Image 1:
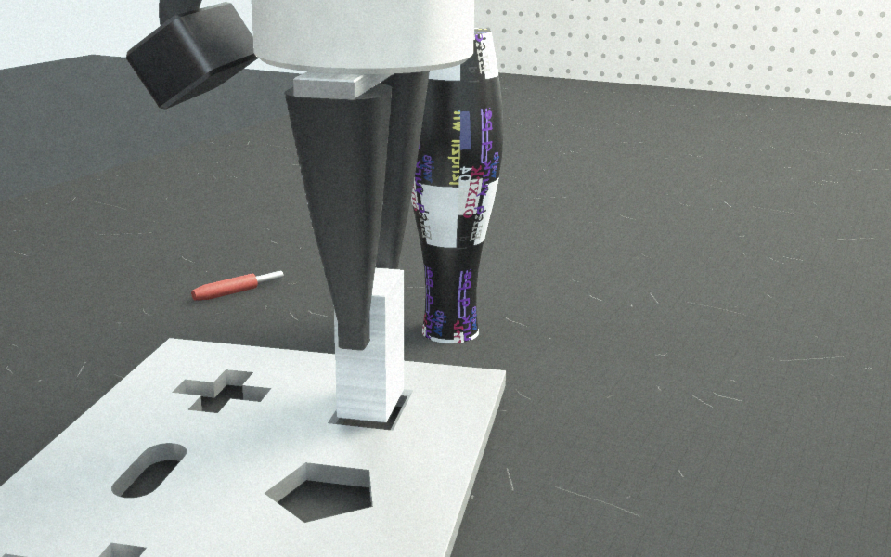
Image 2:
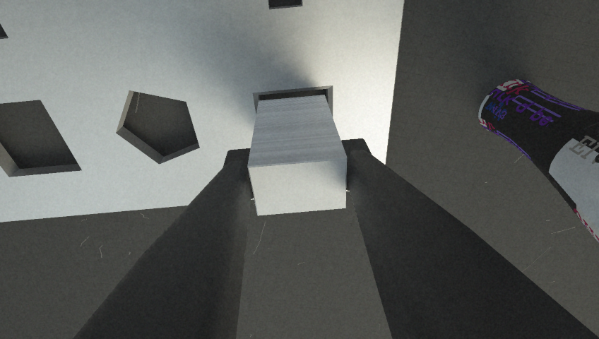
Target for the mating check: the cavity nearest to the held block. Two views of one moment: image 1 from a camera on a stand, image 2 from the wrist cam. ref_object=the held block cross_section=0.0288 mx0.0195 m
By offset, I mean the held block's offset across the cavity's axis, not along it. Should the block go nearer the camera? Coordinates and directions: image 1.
No
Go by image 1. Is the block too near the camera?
Yes
